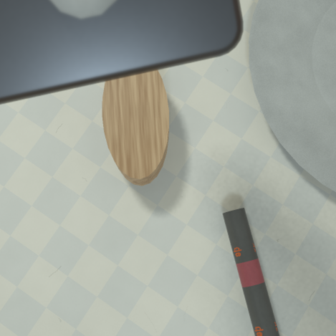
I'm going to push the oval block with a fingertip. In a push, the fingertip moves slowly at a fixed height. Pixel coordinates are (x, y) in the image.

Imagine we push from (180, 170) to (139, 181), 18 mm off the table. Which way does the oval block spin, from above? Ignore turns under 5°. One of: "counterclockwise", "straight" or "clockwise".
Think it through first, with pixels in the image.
In the image, it goes mostly left.
The center of mass is at (136, 119).
The push's line passes below the center of mass.
Pushing left, below the center of mass, turns it clockwise.
Answer: clockwise
